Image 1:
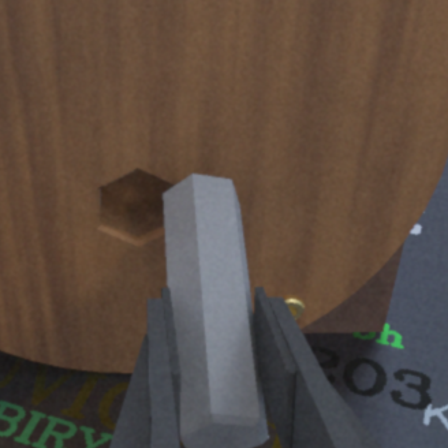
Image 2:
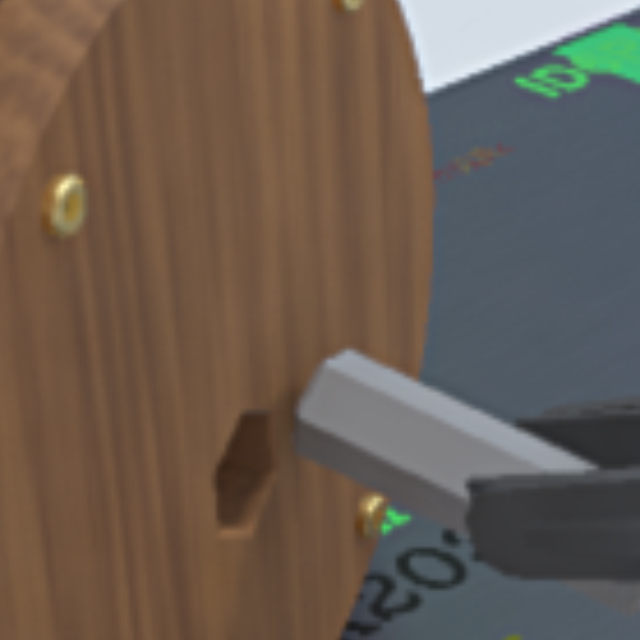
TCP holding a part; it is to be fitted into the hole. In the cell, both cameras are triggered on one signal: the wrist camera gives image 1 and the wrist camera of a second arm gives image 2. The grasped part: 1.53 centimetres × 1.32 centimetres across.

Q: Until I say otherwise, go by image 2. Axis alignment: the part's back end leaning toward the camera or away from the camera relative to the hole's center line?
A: away
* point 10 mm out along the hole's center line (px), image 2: (316, 489)
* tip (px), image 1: (201, 195)
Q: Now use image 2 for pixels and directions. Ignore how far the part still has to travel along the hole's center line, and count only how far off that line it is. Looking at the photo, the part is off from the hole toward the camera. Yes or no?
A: No
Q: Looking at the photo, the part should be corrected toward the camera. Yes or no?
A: Yes
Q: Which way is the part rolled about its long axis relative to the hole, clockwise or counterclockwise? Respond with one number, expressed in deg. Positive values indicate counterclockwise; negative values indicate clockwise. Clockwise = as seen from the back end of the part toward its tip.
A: 16
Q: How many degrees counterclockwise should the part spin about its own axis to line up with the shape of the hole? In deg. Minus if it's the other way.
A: -16
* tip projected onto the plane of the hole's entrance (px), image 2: (288, 391)
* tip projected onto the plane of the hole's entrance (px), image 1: (199, 183)
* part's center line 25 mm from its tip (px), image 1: (210, 304)
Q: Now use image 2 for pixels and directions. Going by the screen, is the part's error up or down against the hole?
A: The error is up on the screen.
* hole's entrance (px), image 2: (247, 473)
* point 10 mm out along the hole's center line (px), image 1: (139, 238)
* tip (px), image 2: (315, 397)
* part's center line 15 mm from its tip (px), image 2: (415, 446)
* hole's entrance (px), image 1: (138, 208)
